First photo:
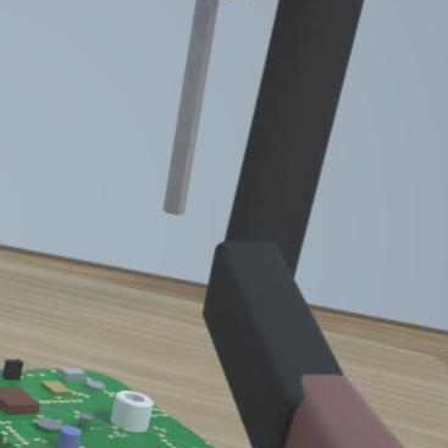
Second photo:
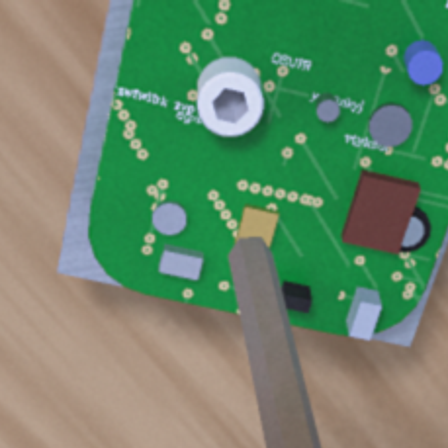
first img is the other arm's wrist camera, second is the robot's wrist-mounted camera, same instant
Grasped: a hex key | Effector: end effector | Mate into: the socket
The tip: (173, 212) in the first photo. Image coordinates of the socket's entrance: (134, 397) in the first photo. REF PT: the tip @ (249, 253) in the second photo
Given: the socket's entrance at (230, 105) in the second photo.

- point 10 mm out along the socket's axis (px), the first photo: (143, 359)
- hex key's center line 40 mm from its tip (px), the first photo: (201, 40)
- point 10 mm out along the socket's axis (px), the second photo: (232, 132)
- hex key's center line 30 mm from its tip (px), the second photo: (282, 397)
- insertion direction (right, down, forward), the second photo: [-0.03, -0.56, 0.83]
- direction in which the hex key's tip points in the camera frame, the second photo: [-0.09, -0.58, 0.81]
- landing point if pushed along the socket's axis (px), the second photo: (236, 106)
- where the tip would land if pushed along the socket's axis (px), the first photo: (132, 398)
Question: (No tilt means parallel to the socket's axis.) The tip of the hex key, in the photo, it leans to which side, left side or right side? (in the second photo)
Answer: left
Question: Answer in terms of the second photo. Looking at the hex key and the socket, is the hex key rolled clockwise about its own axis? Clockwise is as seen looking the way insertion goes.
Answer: no
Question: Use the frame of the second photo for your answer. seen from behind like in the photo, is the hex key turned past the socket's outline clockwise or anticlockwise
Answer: anticlockwise
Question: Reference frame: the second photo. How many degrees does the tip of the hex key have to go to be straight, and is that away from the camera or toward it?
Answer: 2°, away from the camera
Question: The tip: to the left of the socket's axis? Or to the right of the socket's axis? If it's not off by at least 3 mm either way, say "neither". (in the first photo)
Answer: neither
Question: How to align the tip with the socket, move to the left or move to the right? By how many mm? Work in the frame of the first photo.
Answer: right, 0.6 mm
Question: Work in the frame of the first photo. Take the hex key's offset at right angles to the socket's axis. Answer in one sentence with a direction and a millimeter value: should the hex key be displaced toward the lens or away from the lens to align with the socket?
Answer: It should be displaced 0.7 mm away from the lens.
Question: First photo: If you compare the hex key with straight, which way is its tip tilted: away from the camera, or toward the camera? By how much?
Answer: Away from the camera, 2 degrees
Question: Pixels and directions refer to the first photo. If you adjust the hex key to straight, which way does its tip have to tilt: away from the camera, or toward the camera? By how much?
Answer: Toward the camera, 2 degrees
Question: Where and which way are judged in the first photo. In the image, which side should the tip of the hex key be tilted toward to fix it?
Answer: Left
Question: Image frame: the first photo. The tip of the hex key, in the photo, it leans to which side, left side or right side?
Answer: right
